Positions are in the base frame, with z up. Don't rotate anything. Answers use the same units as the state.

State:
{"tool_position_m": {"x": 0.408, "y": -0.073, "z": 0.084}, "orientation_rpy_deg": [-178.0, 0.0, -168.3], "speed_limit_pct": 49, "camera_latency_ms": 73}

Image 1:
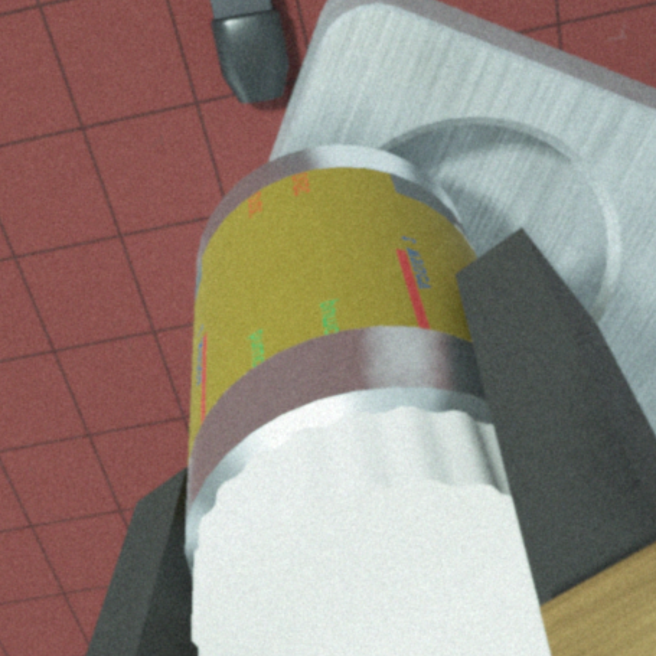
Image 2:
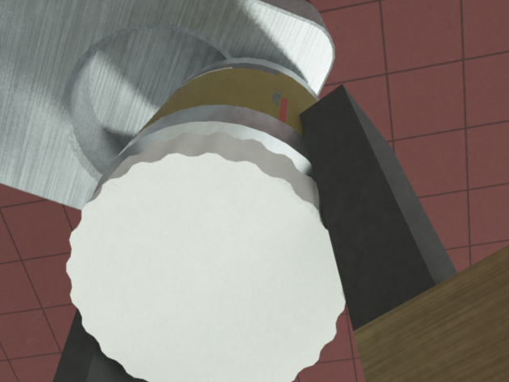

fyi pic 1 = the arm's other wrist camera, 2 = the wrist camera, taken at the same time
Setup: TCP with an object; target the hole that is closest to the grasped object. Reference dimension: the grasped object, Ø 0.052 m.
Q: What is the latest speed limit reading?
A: 49%

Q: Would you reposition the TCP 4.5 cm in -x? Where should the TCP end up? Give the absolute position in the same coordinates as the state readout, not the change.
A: {"x": 0.363, "y": -0.073, "z": 0.084}
